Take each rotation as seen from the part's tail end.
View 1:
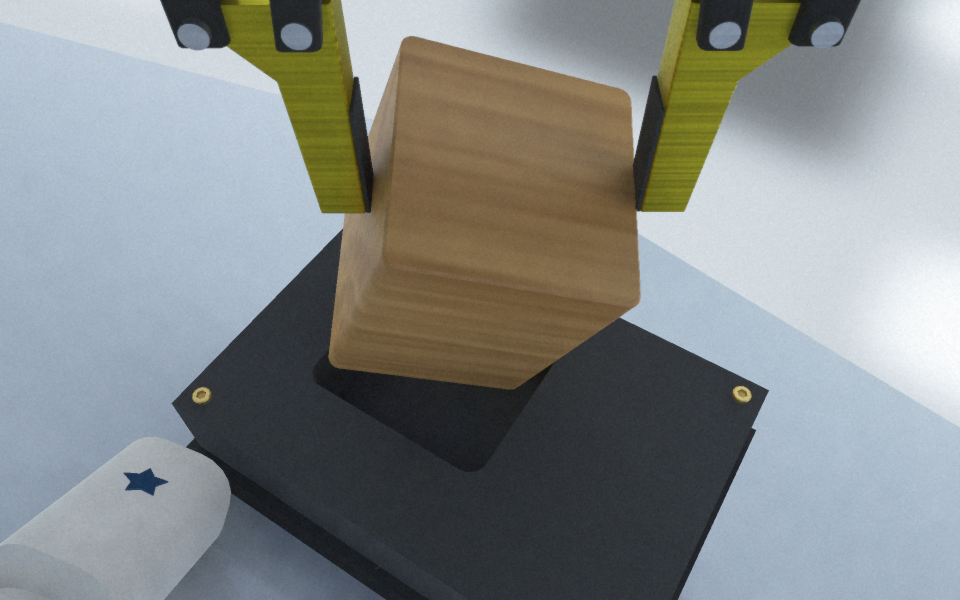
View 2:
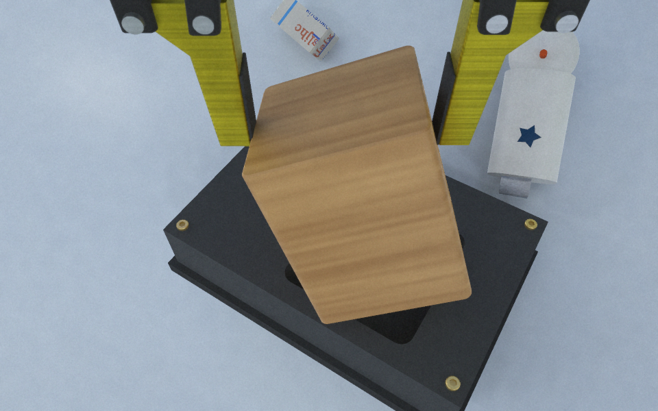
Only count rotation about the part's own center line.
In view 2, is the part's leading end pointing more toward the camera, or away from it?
Away
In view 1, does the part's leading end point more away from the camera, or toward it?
Away
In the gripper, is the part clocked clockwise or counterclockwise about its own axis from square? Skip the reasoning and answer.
Clockwise
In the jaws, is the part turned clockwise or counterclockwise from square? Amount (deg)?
Clockwise, 2°
